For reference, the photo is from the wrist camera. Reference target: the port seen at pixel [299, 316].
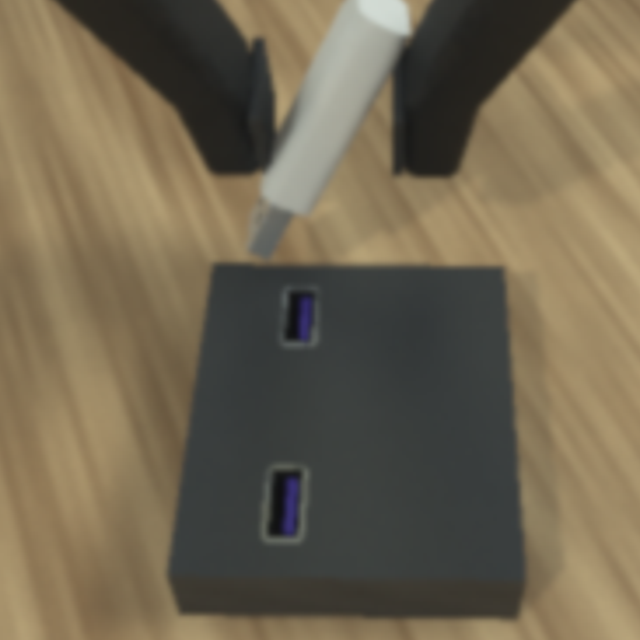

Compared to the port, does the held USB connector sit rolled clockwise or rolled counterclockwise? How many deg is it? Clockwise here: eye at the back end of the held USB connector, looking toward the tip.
0°
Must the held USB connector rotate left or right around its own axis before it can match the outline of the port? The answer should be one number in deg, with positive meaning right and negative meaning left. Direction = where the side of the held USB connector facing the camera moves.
0
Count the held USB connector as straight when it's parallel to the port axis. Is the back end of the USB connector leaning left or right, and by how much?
Right, 29°
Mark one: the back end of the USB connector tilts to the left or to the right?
right
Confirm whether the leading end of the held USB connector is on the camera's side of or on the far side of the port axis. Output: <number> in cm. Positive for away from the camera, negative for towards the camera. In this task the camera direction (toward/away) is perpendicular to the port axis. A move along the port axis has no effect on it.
1.68
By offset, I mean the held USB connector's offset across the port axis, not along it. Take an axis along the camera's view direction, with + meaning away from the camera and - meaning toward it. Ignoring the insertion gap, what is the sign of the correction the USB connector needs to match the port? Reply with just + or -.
-
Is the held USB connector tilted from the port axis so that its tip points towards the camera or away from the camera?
Towards
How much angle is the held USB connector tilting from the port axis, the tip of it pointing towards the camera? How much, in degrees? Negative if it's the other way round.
8
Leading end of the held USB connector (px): (259, 237)
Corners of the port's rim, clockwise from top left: (287, 289), (316, 289), (312, 343), (282, 343)
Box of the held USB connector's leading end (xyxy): [245, 215, 271, 261]
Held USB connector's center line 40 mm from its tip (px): (359, 51)
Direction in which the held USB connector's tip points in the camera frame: [-0.47, 0.66, 0.58]
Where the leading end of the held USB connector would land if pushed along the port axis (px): (260, 251)
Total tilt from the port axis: 30°
